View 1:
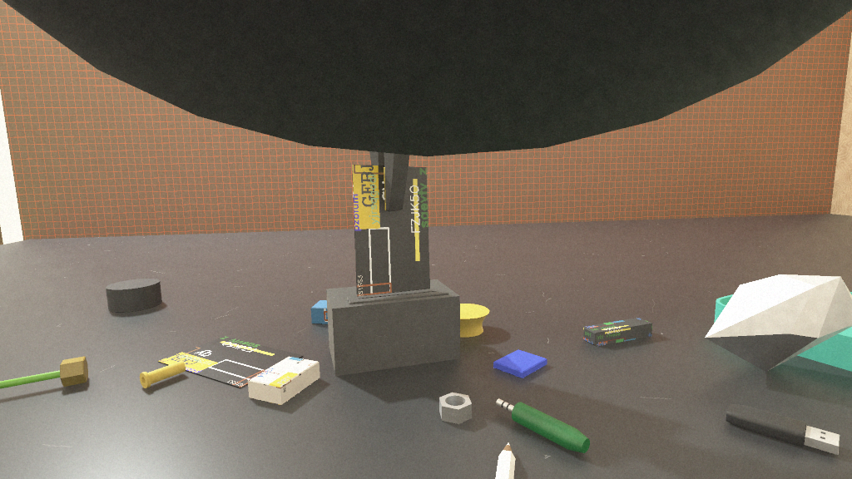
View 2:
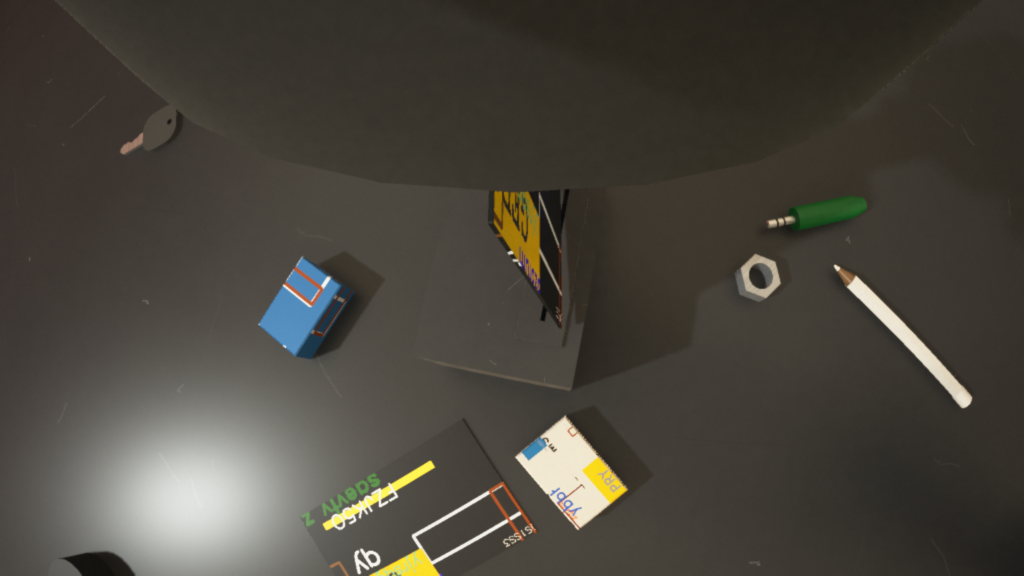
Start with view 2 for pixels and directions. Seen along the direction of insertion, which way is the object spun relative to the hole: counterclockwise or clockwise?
It's spun counterclockwise.

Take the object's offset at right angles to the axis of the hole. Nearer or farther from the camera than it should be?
nearer

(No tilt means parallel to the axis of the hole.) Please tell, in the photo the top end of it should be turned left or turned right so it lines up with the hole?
right

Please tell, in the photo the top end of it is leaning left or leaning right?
left

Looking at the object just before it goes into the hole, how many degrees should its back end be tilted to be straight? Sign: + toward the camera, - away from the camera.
+2°

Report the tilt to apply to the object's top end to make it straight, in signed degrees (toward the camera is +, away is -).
+2°
